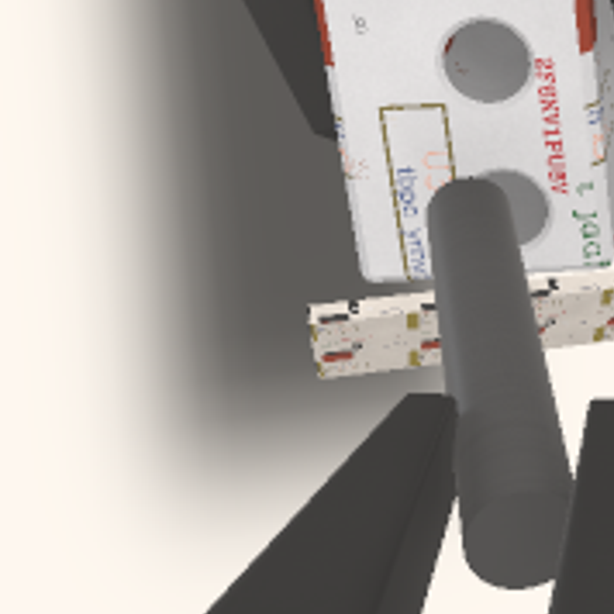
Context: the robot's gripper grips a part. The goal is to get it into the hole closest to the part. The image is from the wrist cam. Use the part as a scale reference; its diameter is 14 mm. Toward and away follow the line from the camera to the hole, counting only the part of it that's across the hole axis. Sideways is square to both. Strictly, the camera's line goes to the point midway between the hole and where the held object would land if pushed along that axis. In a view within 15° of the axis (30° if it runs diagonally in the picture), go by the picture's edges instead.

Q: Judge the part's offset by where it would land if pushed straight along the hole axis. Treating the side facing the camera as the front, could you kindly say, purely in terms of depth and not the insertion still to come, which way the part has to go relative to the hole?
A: Toward the back
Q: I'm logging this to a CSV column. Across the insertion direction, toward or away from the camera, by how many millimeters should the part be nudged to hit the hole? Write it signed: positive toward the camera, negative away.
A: -1.5
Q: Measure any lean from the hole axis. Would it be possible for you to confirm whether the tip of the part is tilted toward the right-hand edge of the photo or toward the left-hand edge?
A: It is tilted toward the left-hand edge.
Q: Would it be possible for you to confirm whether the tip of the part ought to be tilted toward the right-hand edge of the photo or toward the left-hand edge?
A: It ought to be tilted toward the right-hand edge.
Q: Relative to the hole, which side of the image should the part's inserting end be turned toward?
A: Right
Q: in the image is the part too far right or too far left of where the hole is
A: too far left
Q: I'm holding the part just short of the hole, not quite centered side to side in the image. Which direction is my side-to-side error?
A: Leftward.
